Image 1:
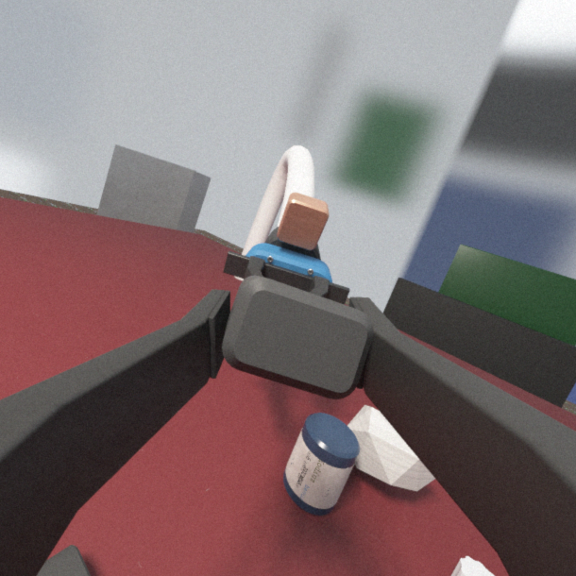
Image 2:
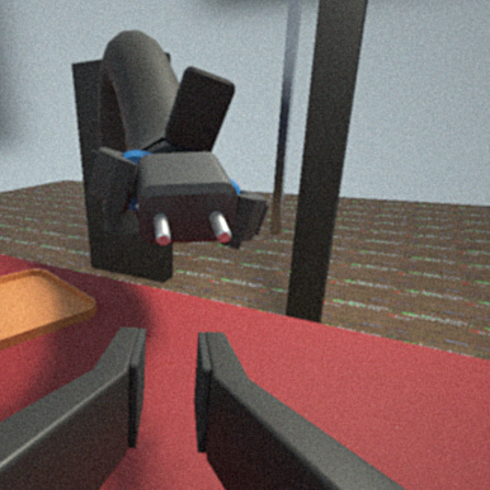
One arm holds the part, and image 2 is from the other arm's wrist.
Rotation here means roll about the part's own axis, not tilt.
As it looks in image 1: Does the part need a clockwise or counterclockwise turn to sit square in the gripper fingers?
counterclockwise
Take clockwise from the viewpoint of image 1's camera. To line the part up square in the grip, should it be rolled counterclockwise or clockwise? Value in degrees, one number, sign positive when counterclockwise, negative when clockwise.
16
